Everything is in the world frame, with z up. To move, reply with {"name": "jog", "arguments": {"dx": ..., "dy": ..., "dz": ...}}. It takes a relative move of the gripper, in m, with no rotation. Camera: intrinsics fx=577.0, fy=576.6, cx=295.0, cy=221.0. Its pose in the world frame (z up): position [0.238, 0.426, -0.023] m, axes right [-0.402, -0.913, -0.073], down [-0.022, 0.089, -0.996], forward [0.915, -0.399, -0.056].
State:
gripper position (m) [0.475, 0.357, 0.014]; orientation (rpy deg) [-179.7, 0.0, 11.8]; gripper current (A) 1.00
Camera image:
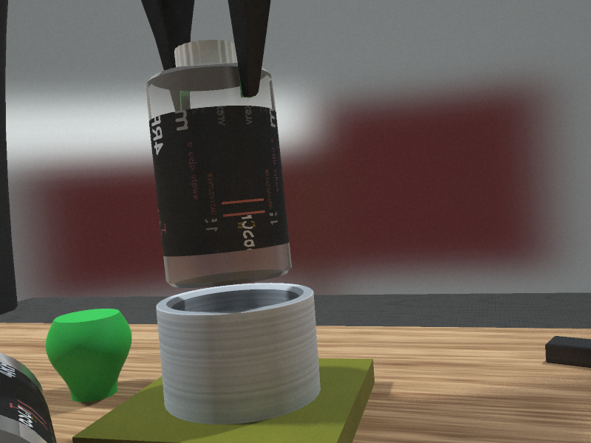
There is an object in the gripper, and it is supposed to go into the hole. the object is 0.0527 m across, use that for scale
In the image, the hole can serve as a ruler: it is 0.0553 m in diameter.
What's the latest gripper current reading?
1.00 A
